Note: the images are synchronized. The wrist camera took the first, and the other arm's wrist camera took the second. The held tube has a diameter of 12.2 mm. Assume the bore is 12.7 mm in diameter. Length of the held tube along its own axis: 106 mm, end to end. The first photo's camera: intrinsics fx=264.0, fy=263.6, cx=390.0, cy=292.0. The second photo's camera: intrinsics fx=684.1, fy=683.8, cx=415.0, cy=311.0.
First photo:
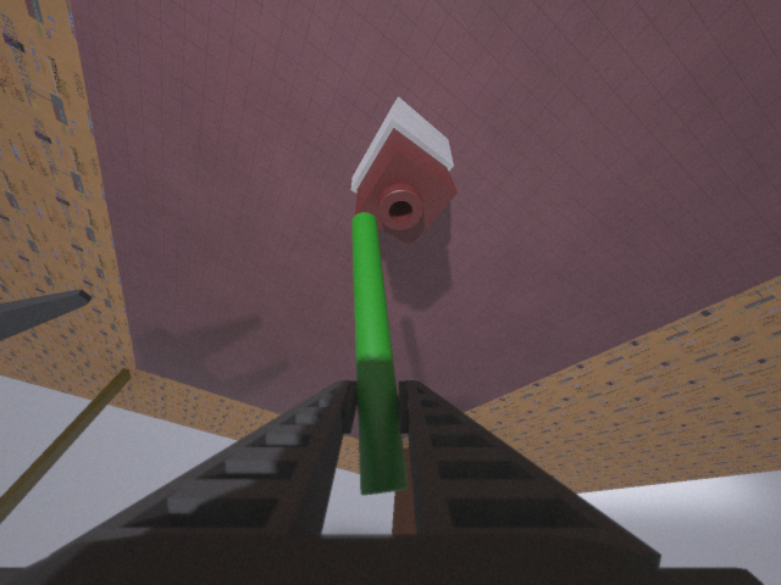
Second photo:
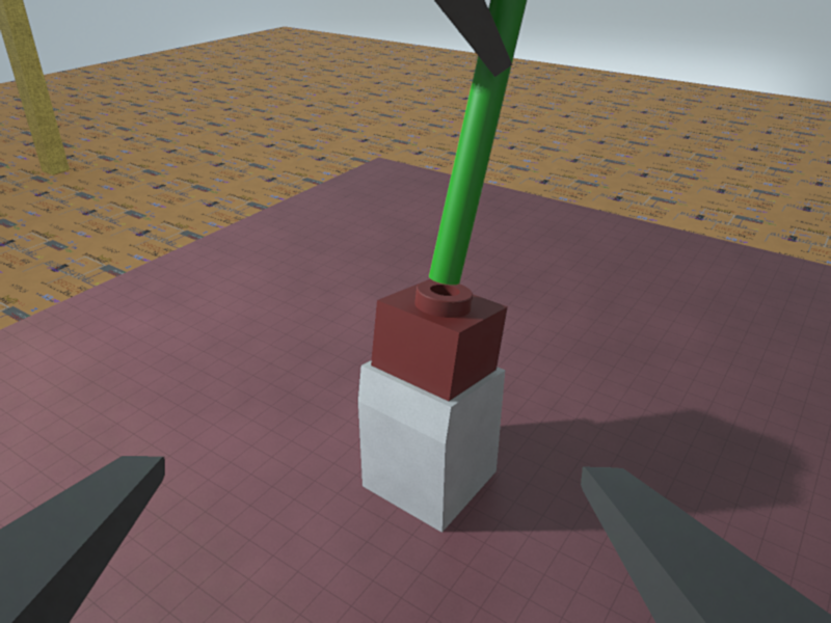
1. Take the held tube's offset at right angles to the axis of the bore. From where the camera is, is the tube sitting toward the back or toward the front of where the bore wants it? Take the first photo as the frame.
front

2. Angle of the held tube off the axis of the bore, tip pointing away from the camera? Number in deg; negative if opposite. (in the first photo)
-5

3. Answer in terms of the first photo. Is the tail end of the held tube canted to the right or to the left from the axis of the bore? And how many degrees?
right, 4°
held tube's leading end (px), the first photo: [364, 223]
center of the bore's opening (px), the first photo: [400, 211]
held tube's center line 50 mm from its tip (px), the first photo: [370, 309]
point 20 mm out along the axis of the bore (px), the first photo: [403, 235]
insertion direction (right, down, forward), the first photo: [-0.04, -0.75, 0.66]
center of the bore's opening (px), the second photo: [444, 290]
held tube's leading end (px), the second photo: [444, 279]
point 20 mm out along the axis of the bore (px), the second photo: [451, 244]
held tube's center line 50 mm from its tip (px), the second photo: [474, 149]
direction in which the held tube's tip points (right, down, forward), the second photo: [-0.20, 0.92, 0.34]
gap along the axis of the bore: 11.8 mm
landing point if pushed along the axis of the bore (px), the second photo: [440, 307]
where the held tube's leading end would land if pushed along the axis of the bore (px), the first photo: [364, 209]
